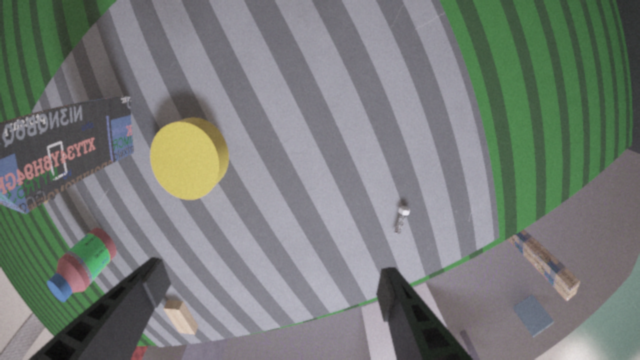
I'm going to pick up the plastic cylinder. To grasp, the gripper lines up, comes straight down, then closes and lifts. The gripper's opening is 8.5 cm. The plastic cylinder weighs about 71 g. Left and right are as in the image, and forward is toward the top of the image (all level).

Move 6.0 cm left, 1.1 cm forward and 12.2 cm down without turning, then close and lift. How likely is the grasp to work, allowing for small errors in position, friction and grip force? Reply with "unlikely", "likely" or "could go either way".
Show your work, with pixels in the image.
Open fingertips: (174, 162) and (268, 161)
Their height above the table: 1.0 cm
Way in: a finger hits the plastic cylinder at (165, 175).
Answer: unlikely
